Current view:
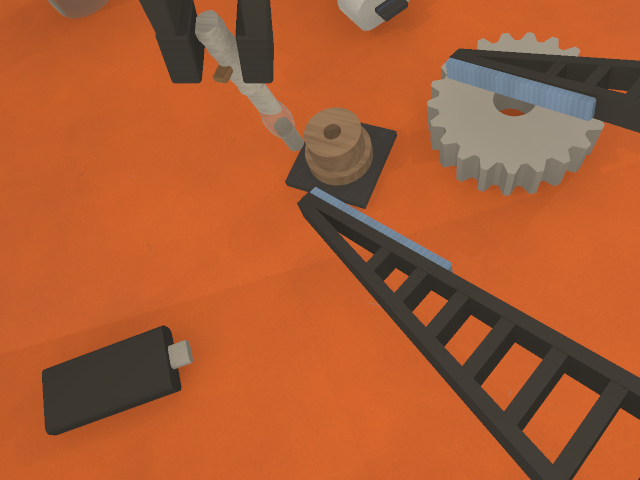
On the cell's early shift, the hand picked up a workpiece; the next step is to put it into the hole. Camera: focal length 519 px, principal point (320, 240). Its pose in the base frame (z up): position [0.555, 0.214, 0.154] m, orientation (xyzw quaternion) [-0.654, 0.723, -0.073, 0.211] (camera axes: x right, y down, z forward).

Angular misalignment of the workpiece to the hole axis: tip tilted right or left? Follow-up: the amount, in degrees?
right, 8°

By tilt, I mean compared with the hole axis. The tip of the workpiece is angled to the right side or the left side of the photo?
It is angled to the right side.

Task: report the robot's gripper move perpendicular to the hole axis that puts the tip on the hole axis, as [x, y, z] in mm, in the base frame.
[3.5, -11.4, 0.0]

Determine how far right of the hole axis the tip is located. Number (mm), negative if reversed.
-12

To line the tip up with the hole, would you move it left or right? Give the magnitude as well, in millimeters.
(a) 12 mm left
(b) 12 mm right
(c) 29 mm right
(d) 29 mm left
b

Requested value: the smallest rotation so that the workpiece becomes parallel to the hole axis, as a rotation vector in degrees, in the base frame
[8, 1, 0]

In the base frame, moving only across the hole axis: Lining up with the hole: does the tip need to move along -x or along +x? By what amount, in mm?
+x, 4 mm

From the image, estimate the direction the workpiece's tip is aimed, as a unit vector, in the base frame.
[0.02, -0.13, -0.99]
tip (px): (296, 144)
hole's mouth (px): (332, 131)
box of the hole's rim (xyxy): [323, 124, 341, 139]
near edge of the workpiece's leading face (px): (299, 150)
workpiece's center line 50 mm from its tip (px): (215, 36)
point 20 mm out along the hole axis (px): (318, 91)
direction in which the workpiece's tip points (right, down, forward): [0.34, 0.34, 0.88]
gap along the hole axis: 1 mm
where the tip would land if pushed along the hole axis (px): (297, 146)
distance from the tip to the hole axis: 12 mm
